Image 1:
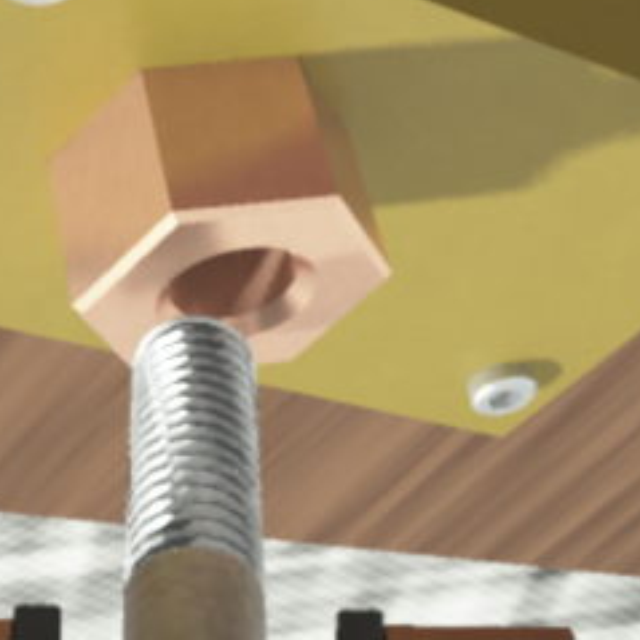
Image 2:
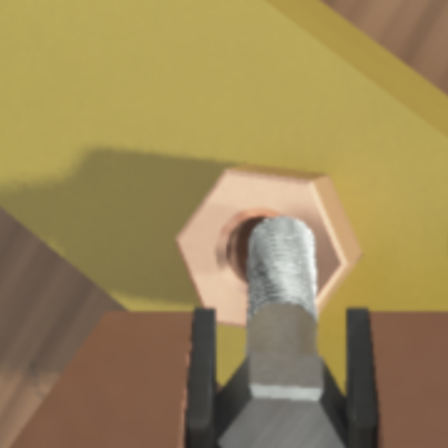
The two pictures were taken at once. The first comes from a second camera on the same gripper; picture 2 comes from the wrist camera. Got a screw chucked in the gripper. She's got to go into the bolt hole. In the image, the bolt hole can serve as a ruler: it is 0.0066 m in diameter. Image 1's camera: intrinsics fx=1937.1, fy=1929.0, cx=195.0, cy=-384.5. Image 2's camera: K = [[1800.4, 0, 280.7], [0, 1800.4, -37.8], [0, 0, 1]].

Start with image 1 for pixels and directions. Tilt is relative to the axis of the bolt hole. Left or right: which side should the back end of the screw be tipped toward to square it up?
Right

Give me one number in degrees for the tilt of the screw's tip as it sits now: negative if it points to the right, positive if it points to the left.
-7.6°

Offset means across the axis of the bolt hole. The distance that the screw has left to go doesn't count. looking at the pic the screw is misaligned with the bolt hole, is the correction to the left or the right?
to the right

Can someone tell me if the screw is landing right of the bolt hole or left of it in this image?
It's landing left of it.

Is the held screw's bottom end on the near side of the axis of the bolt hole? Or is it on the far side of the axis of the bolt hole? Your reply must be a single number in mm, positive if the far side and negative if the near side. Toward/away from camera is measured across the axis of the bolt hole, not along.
0.7

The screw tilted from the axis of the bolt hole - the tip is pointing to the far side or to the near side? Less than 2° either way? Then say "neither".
far side

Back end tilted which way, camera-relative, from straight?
Toward the camera.
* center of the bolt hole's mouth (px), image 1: (237, 295)
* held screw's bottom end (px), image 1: (194, 363)
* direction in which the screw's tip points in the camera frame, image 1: [0.00, -0.29, 0.96]
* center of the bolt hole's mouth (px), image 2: (259, 252)
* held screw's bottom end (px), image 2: (281, 243)
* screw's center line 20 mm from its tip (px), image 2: (281, 366)
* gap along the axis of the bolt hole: 2.5 mm
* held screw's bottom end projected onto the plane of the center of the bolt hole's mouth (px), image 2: (287, 240)
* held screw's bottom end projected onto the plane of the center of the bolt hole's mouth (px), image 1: (184, 317)

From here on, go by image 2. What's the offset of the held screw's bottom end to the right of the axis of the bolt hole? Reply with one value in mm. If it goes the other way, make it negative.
2.6

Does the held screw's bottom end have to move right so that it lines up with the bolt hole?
no
